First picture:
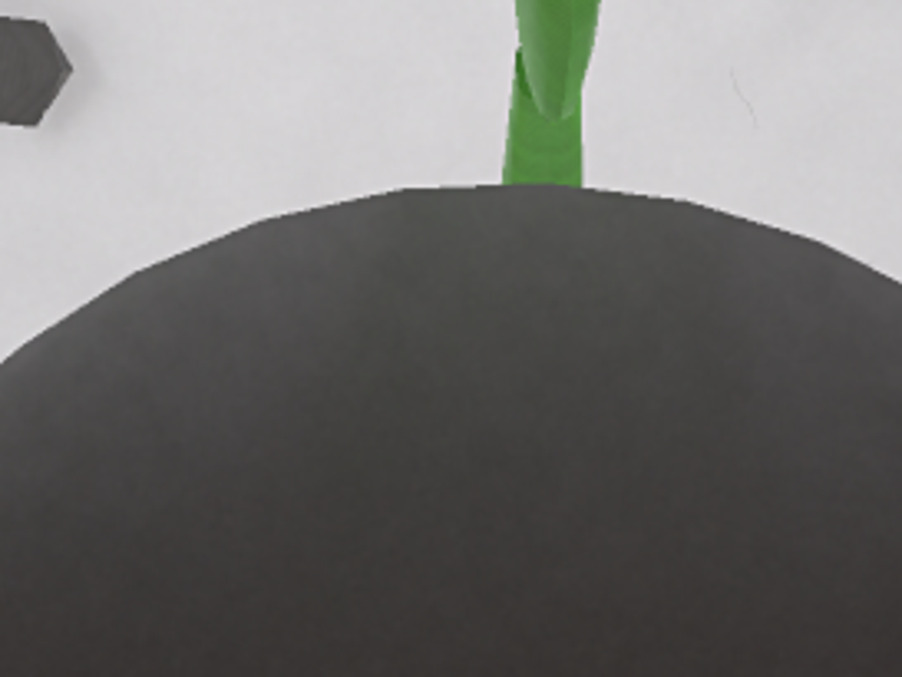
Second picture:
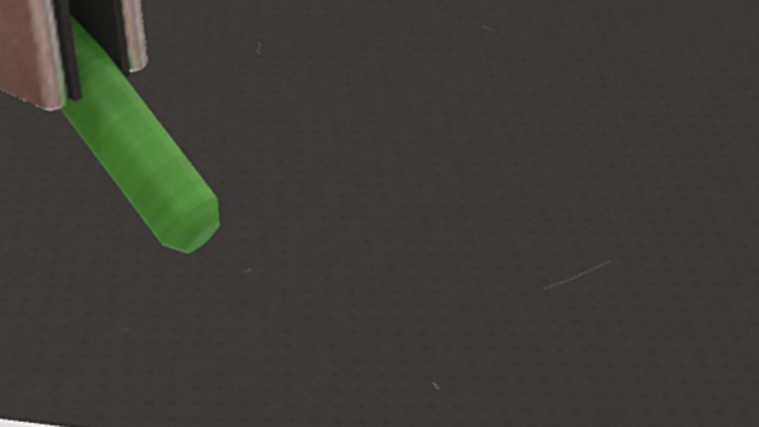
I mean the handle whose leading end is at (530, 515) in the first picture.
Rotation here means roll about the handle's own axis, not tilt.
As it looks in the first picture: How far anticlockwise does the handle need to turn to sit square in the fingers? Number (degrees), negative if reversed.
-5

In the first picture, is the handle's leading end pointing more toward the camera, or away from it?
away
